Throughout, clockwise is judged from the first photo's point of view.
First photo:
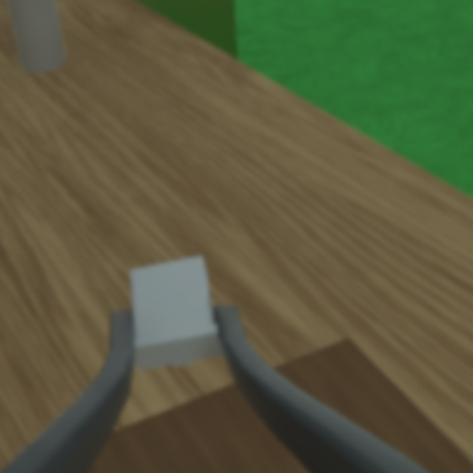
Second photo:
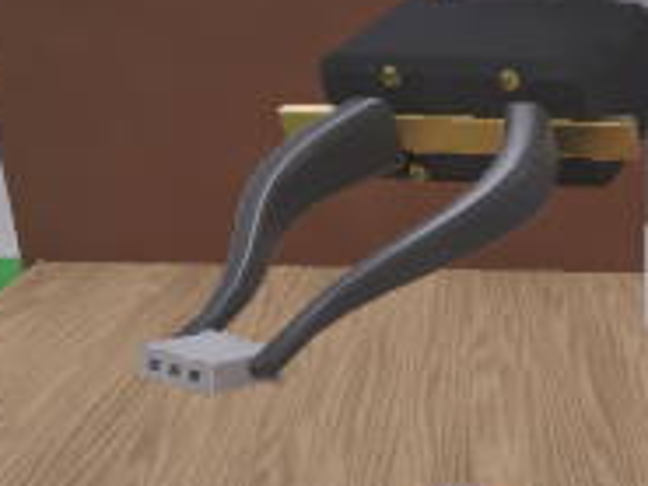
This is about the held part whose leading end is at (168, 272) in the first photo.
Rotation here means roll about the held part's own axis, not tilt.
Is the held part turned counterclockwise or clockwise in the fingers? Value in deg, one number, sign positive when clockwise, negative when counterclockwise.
-12
